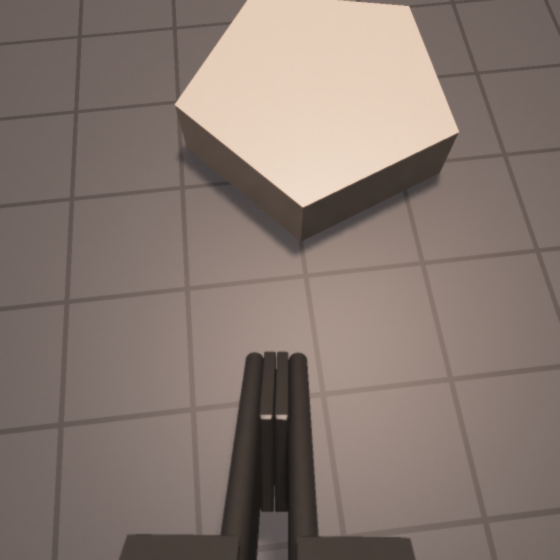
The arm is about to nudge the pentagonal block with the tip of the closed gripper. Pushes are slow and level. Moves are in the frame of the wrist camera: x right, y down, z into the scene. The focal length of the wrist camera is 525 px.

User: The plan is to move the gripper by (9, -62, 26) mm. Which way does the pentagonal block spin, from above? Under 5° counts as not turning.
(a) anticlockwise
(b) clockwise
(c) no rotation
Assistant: c

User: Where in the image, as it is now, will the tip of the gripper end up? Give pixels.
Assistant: (311, 142)

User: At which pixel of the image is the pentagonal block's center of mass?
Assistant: (317, 105)
